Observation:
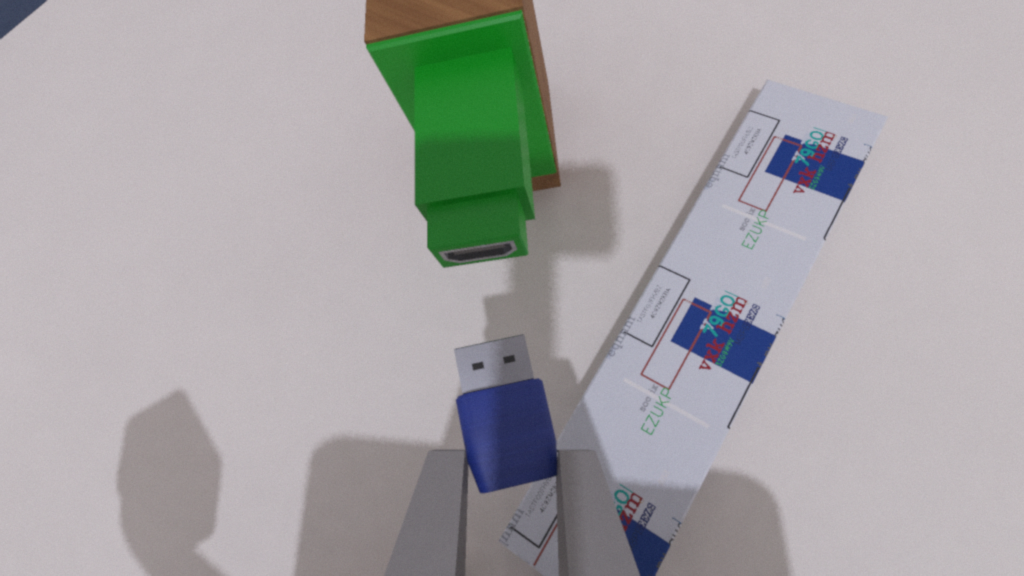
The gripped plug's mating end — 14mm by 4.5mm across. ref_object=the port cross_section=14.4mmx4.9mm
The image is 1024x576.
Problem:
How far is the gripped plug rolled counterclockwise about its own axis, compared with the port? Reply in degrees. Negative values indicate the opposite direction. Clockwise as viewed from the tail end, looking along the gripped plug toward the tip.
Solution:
-12.6
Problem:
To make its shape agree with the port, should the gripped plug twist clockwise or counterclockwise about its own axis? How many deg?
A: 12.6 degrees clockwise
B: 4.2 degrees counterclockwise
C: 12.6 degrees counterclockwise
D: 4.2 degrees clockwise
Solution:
C
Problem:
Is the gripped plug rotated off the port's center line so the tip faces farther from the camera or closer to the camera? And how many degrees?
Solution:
closer, 8.9 degrees
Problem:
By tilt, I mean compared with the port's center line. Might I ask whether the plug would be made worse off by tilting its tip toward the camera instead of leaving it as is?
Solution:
Yes
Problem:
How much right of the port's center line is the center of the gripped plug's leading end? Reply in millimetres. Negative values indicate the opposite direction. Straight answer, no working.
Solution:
1.0
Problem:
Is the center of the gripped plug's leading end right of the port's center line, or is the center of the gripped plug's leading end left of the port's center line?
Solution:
right
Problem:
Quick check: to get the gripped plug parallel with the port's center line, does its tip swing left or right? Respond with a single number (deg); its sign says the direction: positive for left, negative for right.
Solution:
-8.7
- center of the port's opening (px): (479, 252)
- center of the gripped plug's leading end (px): (489, 342)
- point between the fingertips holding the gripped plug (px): (512, 456)
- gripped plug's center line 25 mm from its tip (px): (516, 471)
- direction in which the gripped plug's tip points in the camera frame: [-0.21, -0.95, 0.22]
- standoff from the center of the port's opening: 20.2 mm
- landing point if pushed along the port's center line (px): (484, 251)
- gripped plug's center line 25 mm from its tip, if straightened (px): (496, 475)
